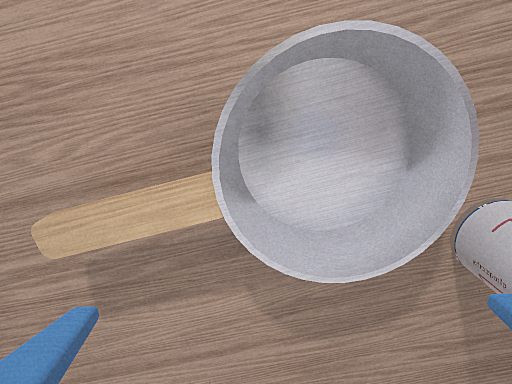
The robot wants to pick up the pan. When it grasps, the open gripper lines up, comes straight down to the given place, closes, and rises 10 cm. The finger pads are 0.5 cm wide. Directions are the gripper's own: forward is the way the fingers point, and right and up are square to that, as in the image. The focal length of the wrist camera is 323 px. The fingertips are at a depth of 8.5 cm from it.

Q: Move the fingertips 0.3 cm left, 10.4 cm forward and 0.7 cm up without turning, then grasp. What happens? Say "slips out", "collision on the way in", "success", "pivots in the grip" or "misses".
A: collision on the way in

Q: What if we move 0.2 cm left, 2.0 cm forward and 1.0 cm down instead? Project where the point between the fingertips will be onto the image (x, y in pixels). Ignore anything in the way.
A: [278, 293]

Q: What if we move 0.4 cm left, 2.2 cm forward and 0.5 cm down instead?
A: [274, 276]

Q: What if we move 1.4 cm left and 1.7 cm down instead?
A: [245, 358]

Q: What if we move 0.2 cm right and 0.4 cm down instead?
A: [300, 319]
